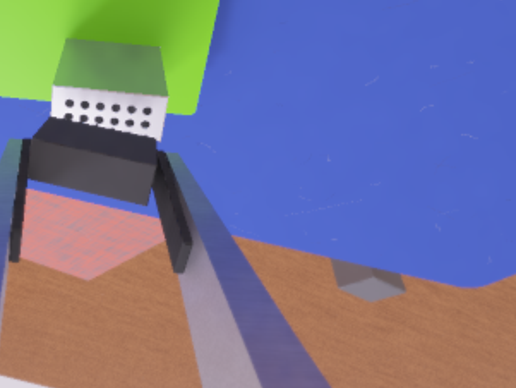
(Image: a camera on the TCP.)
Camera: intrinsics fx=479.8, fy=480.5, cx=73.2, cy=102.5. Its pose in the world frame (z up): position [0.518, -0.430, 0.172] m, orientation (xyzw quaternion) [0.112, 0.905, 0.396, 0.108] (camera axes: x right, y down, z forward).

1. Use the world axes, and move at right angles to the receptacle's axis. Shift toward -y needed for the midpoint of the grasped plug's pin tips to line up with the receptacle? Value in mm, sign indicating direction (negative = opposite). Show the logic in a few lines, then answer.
Move to the right ≈ 1.1 mm, along [-0.96, 0.28, -0.01]
Move further from the camera ≈ -1.3 mm, along [0.26, 0.90, 0.34]
y: 1.1 × 0.28 + -1.3 × 0.9 = -0.9 mm
Answer: 0.9
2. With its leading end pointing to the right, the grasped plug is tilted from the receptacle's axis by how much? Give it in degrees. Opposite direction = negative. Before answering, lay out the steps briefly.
Leading end at [102, 136]
30 mm back along its center line: [89, 172]
If it were straight, that would be at [98, 200]
The difference has a component of 10.6 px to the left
At about 4.0 px/mm, that's 10.6 / 4.0 = 2.6 mm
Its tail end leans asin(2.6 / 30) = 5° that way, so its leading end points to the right
Answer: 5
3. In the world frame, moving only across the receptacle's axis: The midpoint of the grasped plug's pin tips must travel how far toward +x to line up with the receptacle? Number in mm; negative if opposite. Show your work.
Move to the right ≈ 1.1 mm, along [-0.96, 0.28, -0.01]
Move further from the camera ≈ -1.3 mm, along [0.26, 0.90, 0.34]
x: 1.1 × -0.96 + -1.3 × 0.26 = -1.4 mm
Answer: -1.4
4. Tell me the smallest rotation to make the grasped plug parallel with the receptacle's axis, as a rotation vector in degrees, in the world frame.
[-16, 0, -2]
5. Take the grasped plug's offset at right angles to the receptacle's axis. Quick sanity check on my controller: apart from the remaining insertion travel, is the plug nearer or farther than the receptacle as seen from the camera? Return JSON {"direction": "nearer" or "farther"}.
{"direction": "farther"}
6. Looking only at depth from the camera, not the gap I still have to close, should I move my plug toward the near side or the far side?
Toward the near side.
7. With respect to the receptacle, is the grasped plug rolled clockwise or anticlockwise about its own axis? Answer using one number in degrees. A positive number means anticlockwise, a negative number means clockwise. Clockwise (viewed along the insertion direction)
-4
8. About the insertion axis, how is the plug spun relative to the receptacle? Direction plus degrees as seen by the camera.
CW 4°
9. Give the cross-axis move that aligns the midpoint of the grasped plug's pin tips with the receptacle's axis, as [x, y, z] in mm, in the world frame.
[-1.4, -0.8, -0.4]
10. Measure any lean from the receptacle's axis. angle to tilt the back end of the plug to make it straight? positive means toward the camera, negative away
-15°
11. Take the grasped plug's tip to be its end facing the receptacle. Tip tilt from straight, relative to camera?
15° away from the camera.
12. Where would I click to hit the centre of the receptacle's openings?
[107, 114]
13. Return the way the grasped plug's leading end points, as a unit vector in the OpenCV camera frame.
[0.17, -0.23, 0.96]
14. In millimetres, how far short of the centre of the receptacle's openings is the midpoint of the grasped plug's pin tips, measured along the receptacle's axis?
11.7 mm
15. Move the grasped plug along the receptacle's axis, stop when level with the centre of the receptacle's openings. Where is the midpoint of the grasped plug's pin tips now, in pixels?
[104, 117]
